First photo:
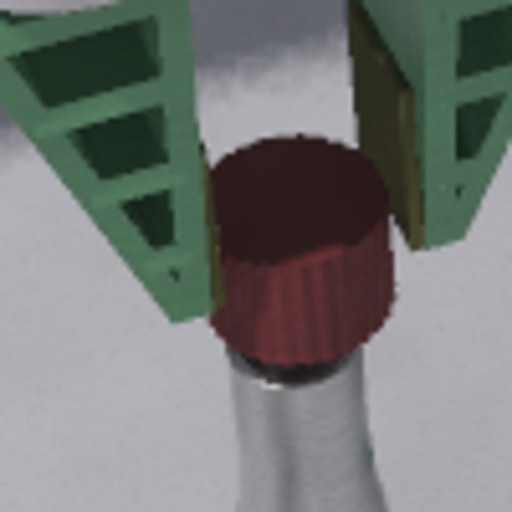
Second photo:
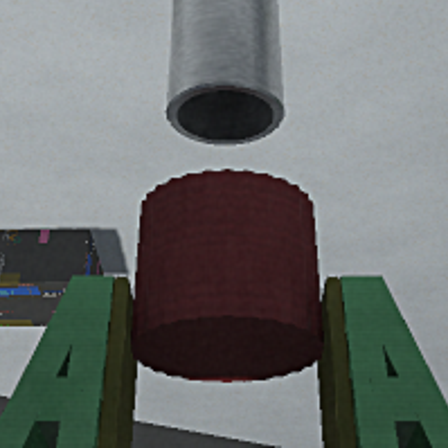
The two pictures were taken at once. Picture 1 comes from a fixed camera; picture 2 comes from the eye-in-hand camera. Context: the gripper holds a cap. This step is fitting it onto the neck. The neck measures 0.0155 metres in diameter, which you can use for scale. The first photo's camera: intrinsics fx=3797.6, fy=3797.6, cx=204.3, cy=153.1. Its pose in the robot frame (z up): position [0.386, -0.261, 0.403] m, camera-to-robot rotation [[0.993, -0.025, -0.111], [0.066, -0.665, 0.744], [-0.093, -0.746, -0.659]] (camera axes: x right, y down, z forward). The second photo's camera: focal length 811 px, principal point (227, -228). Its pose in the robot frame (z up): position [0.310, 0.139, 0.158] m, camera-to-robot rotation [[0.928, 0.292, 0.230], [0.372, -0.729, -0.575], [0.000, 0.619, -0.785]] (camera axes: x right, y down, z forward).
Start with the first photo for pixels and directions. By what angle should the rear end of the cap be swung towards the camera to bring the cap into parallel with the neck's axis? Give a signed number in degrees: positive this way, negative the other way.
0
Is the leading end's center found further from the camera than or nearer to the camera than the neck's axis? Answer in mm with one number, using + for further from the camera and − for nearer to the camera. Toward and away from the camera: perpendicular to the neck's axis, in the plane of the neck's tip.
-3.9
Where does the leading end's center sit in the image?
(299, 297)
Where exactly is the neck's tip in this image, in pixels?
(292, 338)
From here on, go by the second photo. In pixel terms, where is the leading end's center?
(227, 211)
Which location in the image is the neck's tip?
(225, 116)
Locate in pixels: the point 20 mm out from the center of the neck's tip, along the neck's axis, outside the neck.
(224, 288)
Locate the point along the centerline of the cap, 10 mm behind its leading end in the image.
(227, 302)
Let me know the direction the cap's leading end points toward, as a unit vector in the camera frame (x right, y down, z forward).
[0.00, -0.62, 0.79]
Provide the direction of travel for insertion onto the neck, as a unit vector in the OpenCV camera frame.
[0.00, -0.62, 0.79]
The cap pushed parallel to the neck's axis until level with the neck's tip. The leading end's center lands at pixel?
(227, 132)
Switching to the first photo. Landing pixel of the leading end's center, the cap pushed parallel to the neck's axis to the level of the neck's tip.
(306, 361)
